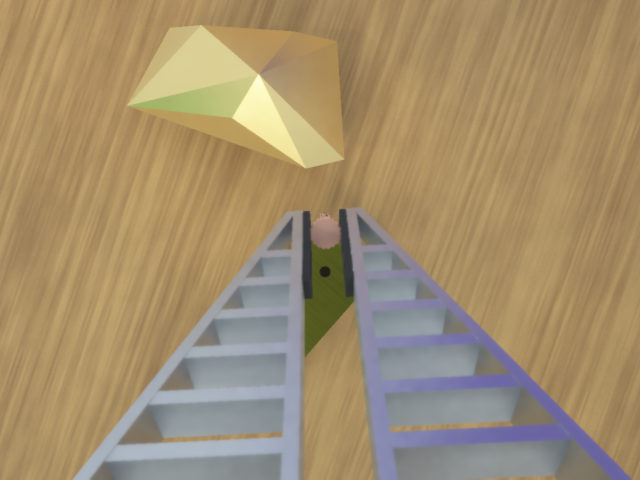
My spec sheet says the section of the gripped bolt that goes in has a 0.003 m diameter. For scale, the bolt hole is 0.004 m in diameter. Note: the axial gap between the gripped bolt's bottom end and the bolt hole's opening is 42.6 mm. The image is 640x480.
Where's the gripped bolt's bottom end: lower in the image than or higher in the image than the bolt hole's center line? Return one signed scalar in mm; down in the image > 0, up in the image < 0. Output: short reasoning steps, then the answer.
Tip at (324, 217), bolt hole at (325, 271)
Gap along the axis ≈ 42.6 mm
Pushed straight in, it lands at (324, 222)
Its miss has a component of 49.5 px up in the image
Scale that way ≈ 2.77 px/mm
Offset = 49.5 / 2.77 = 17.9 mm
Final answer: -17.9
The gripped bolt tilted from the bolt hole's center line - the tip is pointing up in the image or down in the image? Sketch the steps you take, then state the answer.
Tip at (324, 217)
20 mm back along its center line: (325, 232)
If it were straight, that would be at (324, 213)
The difference has a component of 18.6 px down in the image
At about 4.34 px/mm, that's 18.6 / 4.34 = 4.3 mm
Its tail end leans asin(4.3 / 20) = 12° that way, so its tip points up in the image
Final answer: Up
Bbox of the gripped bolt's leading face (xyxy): [319, 212, 330, 222]
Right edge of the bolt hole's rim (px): (330, 271)
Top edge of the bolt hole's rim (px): (325, 266)
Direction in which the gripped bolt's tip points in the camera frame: [0.00, -0.22, 0.98]
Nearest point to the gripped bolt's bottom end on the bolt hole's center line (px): (324, 283)
